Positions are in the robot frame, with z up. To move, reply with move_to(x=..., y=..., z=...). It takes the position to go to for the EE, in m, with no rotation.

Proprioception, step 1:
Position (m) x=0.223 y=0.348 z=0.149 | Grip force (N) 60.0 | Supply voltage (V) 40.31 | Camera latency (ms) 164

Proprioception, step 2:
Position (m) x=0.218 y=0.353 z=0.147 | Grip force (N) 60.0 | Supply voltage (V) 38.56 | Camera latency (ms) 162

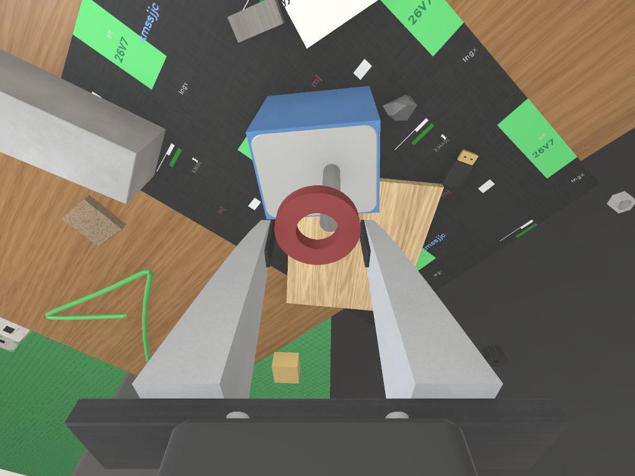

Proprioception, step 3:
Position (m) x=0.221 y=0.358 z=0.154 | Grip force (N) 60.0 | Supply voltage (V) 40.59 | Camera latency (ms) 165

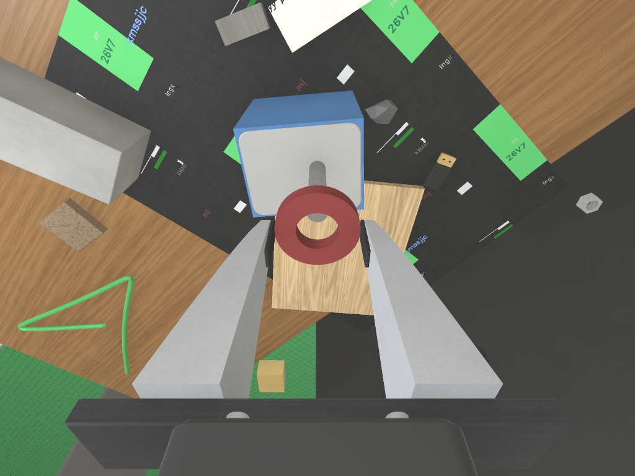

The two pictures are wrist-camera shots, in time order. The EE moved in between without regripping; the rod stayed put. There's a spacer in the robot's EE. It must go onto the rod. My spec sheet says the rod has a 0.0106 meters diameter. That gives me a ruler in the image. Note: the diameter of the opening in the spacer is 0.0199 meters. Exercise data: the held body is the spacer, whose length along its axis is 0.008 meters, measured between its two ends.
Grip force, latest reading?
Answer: 60.0 N
